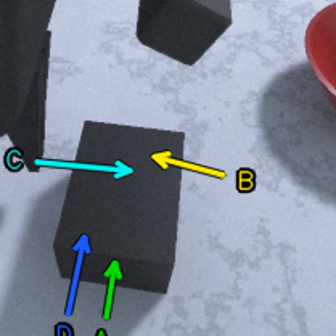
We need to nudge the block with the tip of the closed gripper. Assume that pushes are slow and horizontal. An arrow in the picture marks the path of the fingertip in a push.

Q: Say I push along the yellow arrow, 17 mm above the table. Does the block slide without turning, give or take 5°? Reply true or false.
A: false
